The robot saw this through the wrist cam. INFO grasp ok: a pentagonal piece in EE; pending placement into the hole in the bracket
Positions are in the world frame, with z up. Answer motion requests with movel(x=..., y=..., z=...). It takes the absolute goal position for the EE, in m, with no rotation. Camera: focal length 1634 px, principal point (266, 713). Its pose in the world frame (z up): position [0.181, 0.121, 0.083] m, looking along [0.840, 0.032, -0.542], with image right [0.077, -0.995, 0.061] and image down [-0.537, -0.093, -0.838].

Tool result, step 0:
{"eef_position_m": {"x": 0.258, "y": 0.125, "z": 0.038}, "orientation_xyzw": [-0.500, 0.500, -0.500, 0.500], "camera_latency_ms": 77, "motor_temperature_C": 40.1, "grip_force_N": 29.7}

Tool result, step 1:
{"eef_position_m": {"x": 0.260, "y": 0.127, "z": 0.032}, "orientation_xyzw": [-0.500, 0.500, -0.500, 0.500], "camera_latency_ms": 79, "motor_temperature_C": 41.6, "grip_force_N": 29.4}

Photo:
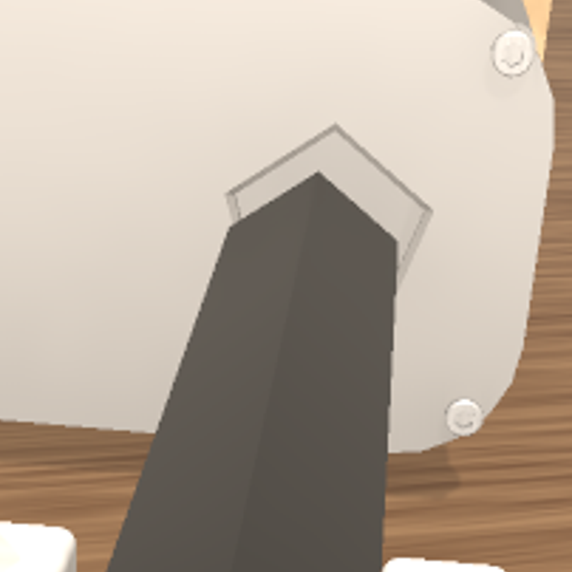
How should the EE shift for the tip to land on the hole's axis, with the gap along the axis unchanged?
movel(x=0.260, y=0.126, z=0.032)
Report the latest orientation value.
[-0.500, 0.500, -0.500, 0.500]
